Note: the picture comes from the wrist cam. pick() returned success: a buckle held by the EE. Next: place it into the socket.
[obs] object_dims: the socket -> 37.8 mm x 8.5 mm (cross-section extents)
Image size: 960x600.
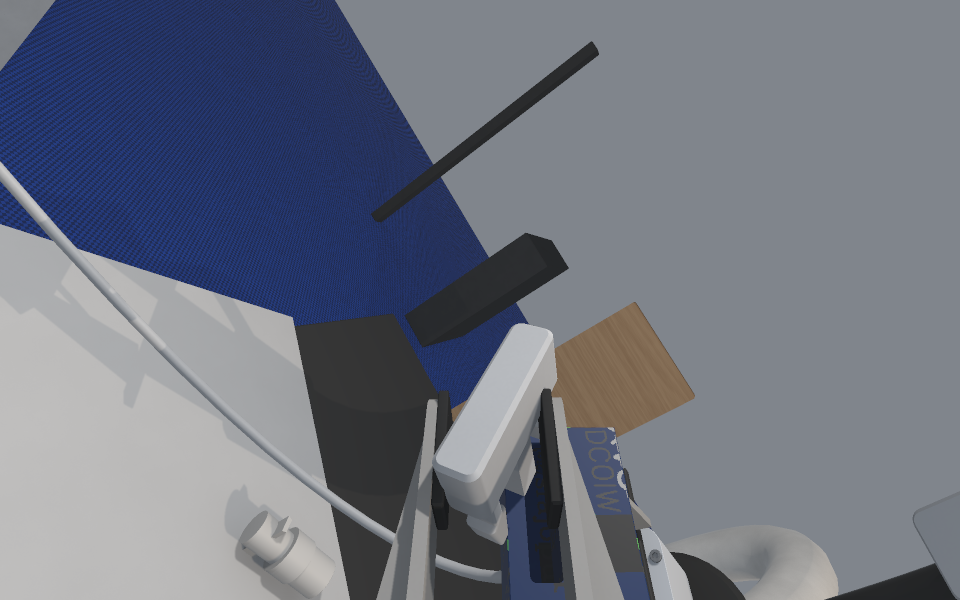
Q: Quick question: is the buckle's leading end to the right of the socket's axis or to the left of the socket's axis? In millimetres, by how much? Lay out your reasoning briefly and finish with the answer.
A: Leading end at [517, 479], socket at [540, 506]
Gap along the axis ≈ 11.8 mm
Pushed straight in, it lands at [514, 498]
Its miss has a component of 27.1 px left
Scale that way ≈ 3.75 px/mm
Offset = 27.1 / 3.75 = 7.2 mm
=> left, 7.2 mm
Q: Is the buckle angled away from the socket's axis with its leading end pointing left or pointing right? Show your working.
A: Leading end at [517, 479]
30 mm back along its center line: [501, 410]
If it were straight, that would be at [524, 417]
The difference has a component of 23.7 px left
At about 4.64 px/mm, that's 23.7 / 4.64 = 5.1 mm
Its rear end leans asin(5.1 / 30) = 10° that way, so its leading end points right
=> right
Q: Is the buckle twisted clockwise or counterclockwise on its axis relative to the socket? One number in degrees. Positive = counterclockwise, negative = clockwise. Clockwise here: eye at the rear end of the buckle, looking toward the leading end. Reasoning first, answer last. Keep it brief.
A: Across its leading end, its midline runs from [503, 474] to [530, 484]
Matched to the socket, that would run from [502, 480] to [531, 478]
So it's rolled about 28° clockwise
=> -28
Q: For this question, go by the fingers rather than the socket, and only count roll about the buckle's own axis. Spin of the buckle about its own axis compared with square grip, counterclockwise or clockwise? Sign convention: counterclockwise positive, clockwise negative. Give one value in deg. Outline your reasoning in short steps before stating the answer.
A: Across its leading end, its midline runs from [503, 474] to [530, 484]
Square in the fingers, that would run from [502, 480] to [531, 478]
So it's rolled about 27° clockwise
=> -27
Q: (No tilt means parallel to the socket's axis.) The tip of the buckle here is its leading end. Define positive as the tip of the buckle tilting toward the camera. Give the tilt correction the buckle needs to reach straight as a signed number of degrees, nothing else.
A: -2
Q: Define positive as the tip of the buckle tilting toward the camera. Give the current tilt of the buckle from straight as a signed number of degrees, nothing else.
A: 2
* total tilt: 10 degrees
